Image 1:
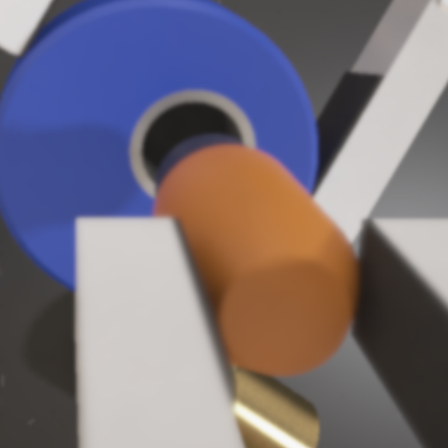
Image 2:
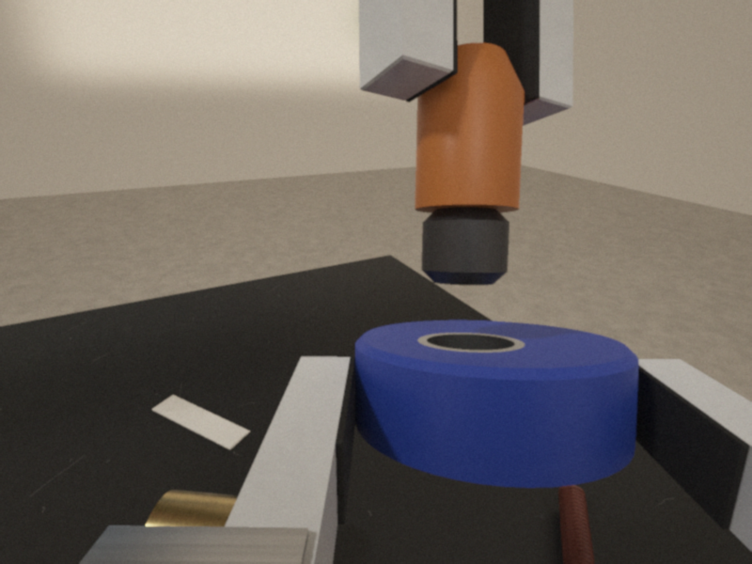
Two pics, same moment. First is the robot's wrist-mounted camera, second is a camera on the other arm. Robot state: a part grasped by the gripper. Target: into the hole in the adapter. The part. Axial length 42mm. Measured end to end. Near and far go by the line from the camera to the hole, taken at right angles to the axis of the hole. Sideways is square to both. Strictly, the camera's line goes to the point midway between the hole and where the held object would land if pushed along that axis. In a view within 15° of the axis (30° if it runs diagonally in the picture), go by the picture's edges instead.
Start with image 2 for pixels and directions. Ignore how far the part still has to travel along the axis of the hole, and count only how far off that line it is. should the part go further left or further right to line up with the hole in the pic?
further right
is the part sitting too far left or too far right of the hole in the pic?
too far left
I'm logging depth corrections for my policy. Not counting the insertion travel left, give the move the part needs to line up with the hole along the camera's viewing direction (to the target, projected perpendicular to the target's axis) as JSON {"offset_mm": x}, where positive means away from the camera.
{"offset_mm": -0.8}
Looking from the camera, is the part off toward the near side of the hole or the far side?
Far side
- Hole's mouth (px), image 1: (192, 150)
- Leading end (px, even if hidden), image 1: (207, 183)
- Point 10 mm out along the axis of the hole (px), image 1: (203, 170)
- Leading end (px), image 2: (463, 282)
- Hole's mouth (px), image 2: (469, 341)
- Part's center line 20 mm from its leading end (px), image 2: (466, 177)
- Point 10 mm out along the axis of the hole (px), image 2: (470, 289)
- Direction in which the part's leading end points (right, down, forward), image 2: [-0.02, 1.00, 0.09]
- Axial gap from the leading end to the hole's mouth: 11.3 mm
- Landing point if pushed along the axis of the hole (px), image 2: (462, 340)
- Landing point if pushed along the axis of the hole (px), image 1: (195, 160)
